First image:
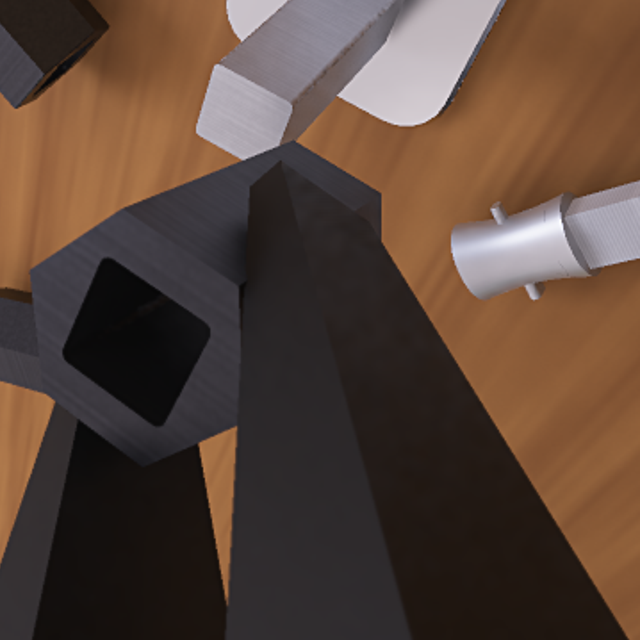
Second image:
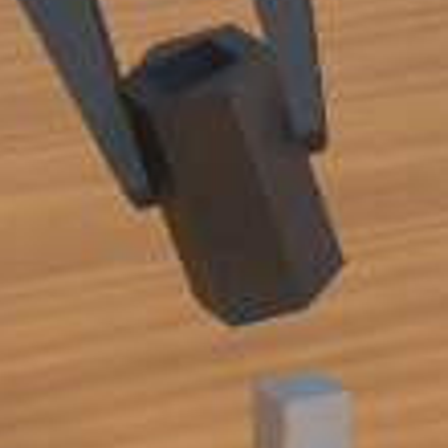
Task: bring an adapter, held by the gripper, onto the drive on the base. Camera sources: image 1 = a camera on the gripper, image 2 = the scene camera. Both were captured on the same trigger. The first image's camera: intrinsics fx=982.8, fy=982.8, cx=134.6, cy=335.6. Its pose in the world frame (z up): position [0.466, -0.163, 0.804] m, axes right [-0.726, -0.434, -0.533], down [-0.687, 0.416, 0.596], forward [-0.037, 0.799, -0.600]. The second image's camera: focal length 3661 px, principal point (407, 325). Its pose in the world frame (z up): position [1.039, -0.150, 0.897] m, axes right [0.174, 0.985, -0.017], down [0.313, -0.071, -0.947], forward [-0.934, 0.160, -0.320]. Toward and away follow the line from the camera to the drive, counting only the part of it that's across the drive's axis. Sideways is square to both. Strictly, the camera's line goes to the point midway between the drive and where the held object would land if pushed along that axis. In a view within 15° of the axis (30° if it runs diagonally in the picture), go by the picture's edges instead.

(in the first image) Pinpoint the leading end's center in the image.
(296, 240)
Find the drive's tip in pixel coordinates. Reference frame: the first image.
(242, 119)
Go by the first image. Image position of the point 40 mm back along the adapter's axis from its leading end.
(150, 332)
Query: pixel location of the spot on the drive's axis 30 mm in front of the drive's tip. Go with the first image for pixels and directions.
(128, 232)
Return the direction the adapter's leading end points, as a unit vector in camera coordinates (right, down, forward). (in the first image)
[0.50, -0.31, 0.81]
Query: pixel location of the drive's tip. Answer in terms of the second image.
(300, 385)
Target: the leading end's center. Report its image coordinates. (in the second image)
(271, 284)
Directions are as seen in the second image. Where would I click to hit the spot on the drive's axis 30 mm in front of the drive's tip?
(295, 212)
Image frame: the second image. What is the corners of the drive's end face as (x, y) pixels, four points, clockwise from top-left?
(249, 381), (317, 368), (352, 389), (283, 403)
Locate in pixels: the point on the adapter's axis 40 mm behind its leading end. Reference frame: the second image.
(197, 84)
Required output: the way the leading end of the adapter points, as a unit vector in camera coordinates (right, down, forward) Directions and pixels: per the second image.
[0.28, 0.81, 0.52]
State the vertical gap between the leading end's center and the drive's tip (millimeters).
12.6 mm
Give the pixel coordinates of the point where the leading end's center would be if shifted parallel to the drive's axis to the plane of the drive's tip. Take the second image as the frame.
(273, 354)
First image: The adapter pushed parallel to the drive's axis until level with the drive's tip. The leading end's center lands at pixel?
(335, 192)
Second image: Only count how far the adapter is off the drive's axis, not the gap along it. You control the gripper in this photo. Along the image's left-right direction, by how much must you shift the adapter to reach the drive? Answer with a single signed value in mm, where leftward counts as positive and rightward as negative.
-4.4 mm
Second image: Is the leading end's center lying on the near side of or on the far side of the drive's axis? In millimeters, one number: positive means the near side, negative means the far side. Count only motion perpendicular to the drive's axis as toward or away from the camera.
-16.2
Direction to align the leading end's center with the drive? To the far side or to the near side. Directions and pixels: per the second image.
Near side
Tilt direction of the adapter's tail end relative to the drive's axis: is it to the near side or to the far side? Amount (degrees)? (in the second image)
Near side, 13°
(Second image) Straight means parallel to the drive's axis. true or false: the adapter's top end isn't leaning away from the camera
true
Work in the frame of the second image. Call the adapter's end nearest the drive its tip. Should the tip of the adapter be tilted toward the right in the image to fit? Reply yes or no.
no
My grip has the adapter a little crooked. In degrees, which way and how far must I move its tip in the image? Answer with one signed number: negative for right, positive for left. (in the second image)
16°
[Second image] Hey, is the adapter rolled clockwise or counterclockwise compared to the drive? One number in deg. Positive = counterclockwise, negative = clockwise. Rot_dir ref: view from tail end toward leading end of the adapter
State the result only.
0
